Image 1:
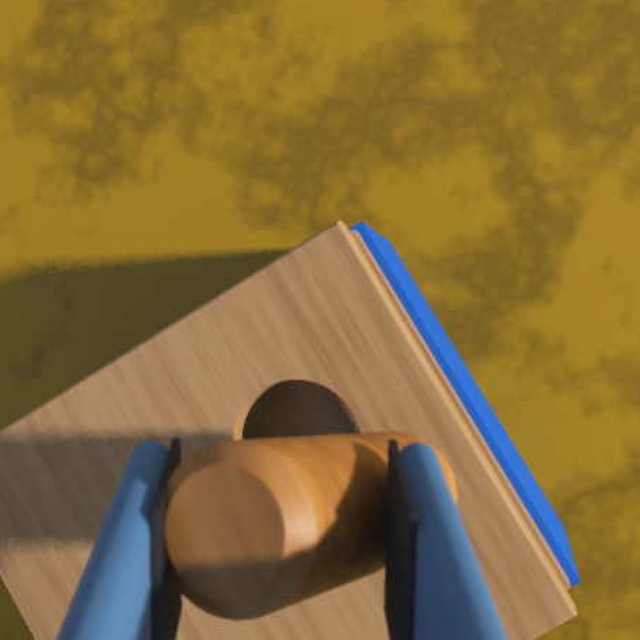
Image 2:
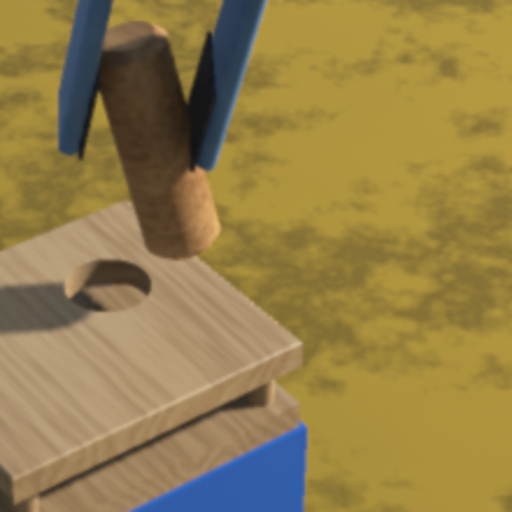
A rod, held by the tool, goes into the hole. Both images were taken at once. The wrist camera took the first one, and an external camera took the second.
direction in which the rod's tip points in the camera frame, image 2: [0.26, 0.83, 0.50]
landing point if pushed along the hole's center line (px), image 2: (184, 294)
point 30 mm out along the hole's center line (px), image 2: (104, 163)
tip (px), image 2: (184, 243)
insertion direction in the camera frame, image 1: [0.17, 0.02, 0.99]
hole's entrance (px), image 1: (296, 445)
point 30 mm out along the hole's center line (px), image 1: (247, 473)
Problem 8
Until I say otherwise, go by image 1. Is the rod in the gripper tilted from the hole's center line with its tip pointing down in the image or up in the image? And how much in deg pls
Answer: down, 4°
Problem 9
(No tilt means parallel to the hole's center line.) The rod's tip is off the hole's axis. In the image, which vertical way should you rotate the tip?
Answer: Up
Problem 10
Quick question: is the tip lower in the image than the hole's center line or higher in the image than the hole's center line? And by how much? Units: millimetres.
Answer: lower, 4.3 mm
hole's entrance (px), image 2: (108, 285)
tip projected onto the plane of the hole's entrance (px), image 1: (409, 480)
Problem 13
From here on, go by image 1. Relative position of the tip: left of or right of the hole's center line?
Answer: right
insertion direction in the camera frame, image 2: [0.03, 0.82, 0.57]
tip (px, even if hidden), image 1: (400, 493)
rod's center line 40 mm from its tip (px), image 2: (135, 71)
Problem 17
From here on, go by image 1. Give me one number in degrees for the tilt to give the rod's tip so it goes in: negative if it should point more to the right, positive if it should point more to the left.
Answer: +13°
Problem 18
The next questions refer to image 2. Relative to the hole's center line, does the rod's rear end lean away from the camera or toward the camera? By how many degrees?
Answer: away, 3°
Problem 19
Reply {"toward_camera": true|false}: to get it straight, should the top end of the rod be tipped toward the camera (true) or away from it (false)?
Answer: {"toward_camera": true}
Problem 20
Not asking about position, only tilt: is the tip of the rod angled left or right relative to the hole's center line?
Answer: right
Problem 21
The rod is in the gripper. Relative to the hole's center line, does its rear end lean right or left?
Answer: left
